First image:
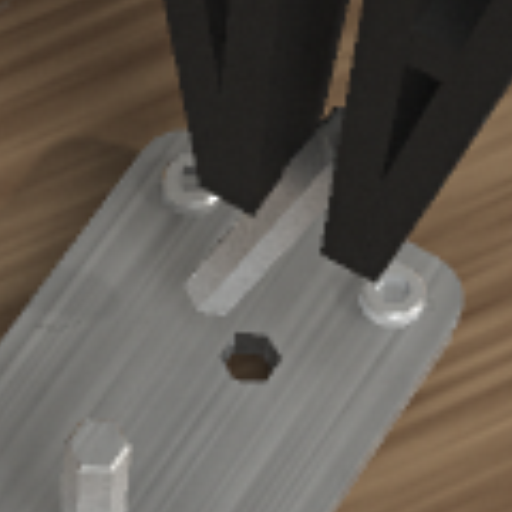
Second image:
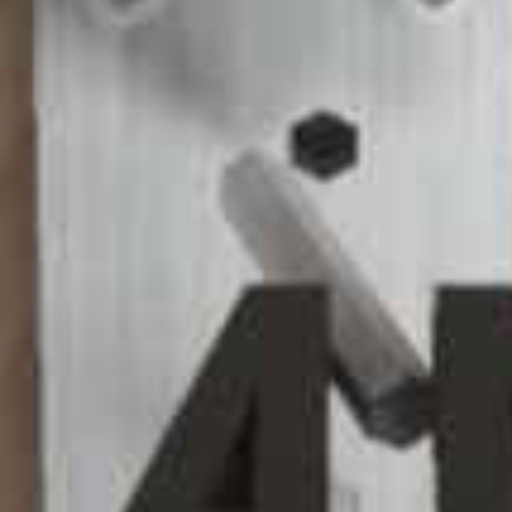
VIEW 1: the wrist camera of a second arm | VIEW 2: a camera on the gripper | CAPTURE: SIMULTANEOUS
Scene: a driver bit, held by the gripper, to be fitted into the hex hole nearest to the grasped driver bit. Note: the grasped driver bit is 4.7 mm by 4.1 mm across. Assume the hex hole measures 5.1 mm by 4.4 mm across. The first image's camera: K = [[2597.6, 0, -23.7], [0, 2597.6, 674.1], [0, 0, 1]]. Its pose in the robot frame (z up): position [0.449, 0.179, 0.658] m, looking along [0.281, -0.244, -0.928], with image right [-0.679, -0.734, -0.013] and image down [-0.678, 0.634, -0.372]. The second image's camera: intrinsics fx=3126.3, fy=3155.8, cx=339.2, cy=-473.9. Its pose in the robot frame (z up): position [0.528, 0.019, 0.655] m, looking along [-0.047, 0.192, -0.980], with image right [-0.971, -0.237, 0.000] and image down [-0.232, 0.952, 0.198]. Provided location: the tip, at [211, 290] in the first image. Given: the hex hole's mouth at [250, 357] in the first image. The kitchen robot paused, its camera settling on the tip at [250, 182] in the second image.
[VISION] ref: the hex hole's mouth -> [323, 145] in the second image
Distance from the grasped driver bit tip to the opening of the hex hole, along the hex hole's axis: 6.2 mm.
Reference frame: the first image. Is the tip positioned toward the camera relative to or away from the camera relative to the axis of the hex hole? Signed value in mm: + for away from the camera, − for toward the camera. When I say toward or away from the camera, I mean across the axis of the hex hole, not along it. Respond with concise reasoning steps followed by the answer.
The first image: tip at [211, 290], hex hole at [250, 357]
The second image: tip at [250, 182], hex hole at [323, 145]
Let g be the gap along the axis, d the offset away from the first image's camera, and s the offset to the right in the first image
s ≈ -3.9 mm
In the first image it looks 4.7 mm out along the axis: 0.49 g + 0.87 d + 0.02 s = 4.7
In the second image it looks 2.2 mm out along the axis: 0.38 g - 0.84 d - 0.38 s = 2.2
Solving: g = 6.2 mm, d = 2.0 mm
So: 2.0
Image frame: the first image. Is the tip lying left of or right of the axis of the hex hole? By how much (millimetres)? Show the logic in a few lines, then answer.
Tip at [211, 290], hex hole at [250, 357]
Gap along the axis ≈ 6.2 mm
Pushed straight in, it lands at [205, 329]
Its miss has a component of 48.3 px left
Scale that way ≈ 12.25 px/mm
Offset = 48.3 / 12.25 = 3.9 mm
So: Left, 3.9 mm
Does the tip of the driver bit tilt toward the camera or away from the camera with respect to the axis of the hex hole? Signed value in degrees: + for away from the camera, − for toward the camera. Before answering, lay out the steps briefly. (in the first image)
Tip at [211, 290]
20 mm back along its center line: [297, 194]
If it were straight, that would be at [230, 150]
The difference has a component of 27.4 px toward the camera
At about 11.77 px/mm, that's 27.4 / 11.77 = 2.3 mm
Its back end leans asin(2.3 / 20) = 7° that way, so its tip points away from the camera
So: 7
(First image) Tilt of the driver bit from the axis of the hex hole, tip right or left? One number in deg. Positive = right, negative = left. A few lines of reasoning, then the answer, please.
Tip at [211, 290]
20 mm back along its center line: [297, 194]
If it were straight, that would be at [230, 150]
The difference has a component of 72.5 px right
At about 13.81 px/mm, that's 72.5 / 13.81 = 5.2 mm
Its back end leans asin(5.2 / 20) = 15° that way, so its tip points left
So: -15
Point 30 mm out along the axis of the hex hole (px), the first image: [286, 152]
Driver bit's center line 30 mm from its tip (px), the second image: [400, 408]
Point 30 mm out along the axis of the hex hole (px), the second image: [320, 367]
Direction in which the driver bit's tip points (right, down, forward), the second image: [-0.29, -0.19, 0.94]
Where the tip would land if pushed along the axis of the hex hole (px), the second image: [253, 142]
